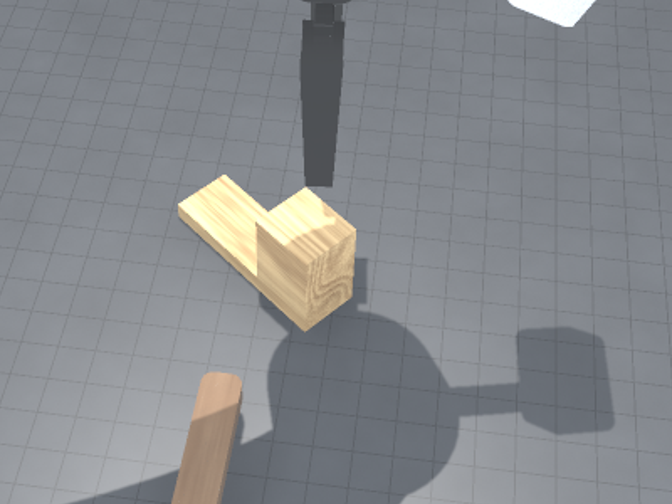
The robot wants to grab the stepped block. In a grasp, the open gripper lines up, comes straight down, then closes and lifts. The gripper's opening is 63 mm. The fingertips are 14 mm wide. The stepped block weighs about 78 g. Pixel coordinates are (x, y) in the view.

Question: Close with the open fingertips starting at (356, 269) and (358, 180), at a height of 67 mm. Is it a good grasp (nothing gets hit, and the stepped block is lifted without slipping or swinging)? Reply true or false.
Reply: false
